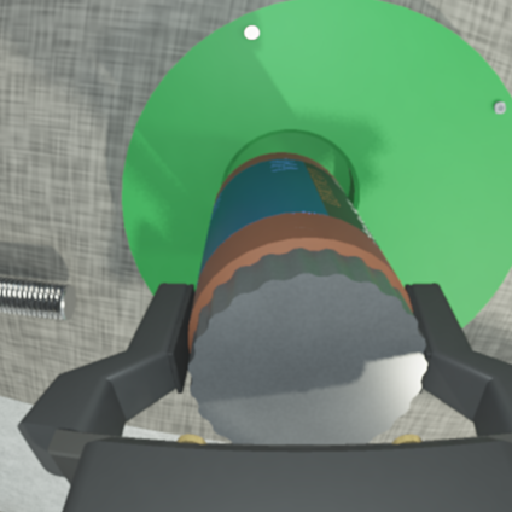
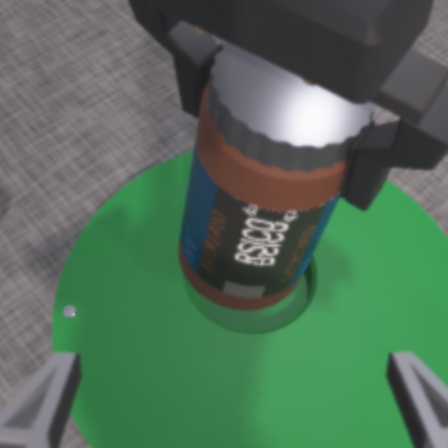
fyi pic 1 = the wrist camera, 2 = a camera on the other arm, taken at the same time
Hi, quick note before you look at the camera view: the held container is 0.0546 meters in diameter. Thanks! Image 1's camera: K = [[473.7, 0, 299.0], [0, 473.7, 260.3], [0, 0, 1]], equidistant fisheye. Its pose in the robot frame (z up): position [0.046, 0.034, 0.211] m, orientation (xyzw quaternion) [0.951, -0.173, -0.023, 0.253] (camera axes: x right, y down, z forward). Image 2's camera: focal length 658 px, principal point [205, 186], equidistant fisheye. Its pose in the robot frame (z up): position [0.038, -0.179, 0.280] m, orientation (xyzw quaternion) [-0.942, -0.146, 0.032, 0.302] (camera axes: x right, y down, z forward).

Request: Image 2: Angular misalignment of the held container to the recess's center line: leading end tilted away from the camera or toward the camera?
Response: toward

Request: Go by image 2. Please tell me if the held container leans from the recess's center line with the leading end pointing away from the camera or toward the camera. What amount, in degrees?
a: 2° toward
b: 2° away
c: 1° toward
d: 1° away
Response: a

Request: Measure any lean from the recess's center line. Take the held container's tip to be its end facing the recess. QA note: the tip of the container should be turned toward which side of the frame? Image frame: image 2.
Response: Right

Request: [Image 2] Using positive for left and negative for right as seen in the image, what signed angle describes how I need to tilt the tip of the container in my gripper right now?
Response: -5°
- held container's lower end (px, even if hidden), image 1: [280, 216]
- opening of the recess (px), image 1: [290, 197]
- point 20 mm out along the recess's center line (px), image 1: [291, 216]
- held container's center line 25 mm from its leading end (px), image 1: [284, 240]
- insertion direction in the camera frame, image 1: [-0.04, -0.49, 0.87]
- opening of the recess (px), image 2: [250, 271]
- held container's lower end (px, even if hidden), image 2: [241, 255]
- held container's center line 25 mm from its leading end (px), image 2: [251, 223]
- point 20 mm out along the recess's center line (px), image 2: [254, 249]
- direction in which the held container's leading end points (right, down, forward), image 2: [-0.12, 0.60, 0.79]
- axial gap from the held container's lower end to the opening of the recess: 13.6 mm
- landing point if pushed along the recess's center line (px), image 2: [238, 270]
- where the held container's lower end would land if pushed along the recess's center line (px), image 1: [279, 204]

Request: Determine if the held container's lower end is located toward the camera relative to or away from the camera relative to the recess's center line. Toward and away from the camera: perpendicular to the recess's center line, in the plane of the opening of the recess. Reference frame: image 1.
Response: away

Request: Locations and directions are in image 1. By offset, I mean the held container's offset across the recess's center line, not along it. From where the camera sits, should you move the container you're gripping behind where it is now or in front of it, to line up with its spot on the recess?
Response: In front
